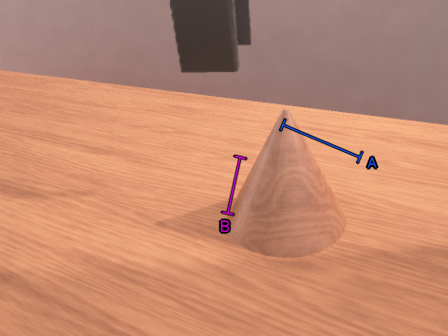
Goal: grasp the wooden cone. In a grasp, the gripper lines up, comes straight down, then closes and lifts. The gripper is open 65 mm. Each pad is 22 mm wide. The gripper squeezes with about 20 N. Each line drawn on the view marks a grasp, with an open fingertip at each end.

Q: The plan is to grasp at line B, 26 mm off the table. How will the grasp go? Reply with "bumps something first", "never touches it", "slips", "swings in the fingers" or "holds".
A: slips
